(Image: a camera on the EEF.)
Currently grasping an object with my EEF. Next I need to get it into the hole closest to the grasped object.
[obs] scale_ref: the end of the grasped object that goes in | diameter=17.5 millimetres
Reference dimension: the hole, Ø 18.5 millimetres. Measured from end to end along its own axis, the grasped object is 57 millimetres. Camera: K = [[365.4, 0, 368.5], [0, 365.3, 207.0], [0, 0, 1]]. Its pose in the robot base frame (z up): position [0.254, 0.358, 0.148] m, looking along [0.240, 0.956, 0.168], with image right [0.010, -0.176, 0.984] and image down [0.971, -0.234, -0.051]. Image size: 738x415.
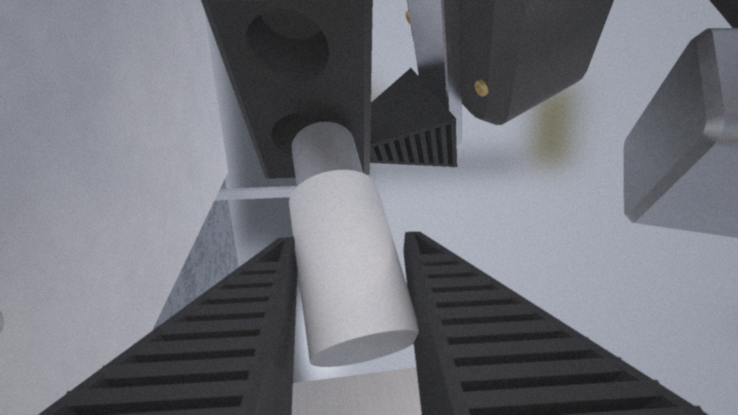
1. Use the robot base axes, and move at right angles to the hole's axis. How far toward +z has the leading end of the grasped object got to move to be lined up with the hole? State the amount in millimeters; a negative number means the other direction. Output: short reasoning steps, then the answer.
Move to the right ≈ -5.2 mm, along [0.10, -0.03, 0.99]
Move further from the camera ≈ 1.7 mm, along [0.73, 0.68, -0.05]
z: -5.2 × 0.99 + 1.7 × -0.05 = -5.2 mm
So: -5.2
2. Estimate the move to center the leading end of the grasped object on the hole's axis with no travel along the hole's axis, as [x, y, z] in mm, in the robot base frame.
[0.7, 1.3, -5.3]
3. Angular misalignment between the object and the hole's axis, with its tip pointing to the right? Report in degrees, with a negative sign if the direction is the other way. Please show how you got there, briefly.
Tip at [322, 144]
50 mm back along its center line: [359, 317]
If it were straight, that would be at [317, 323]
The difference has a component of 42.0 px to the right
At about 4.84 px/mm, that's 42.0 / 4.84 = 8.7 mm
Its back end leans asin(8.7 / 50) = 10° that way, so its tip points to the left
So: -10
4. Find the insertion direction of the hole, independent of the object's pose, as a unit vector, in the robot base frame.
[-0.67, 0.73, 0.09]
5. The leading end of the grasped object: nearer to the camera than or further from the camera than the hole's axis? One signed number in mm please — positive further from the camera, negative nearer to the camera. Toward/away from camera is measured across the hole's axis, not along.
-1.7
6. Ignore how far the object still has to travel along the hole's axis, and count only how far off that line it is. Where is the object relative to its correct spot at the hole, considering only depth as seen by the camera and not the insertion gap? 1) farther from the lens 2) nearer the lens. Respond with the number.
2
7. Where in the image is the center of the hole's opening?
[304, 137]
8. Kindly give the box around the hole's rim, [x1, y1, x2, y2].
[271, 113, 336, 159]
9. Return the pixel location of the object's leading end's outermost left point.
[292, 145]
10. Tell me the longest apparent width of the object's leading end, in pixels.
59 px
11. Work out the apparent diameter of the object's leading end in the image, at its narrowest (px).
41 px
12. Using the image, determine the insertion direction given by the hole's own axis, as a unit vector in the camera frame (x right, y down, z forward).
[-0.05, -0.83, 0.55]
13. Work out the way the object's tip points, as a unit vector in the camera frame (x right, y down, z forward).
[-0.22, -0.81, 0.54]
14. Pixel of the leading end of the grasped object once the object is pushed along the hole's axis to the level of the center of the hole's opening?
[323, 135]
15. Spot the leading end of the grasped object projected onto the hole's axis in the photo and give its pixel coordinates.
[303, 146]
